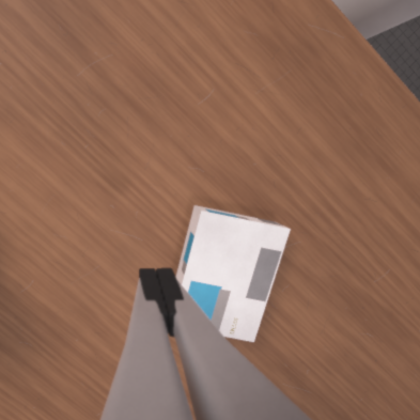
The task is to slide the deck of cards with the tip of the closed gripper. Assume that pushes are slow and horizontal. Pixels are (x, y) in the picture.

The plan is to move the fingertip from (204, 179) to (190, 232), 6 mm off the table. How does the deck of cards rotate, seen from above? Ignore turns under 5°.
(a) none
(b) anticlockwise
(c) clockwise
b
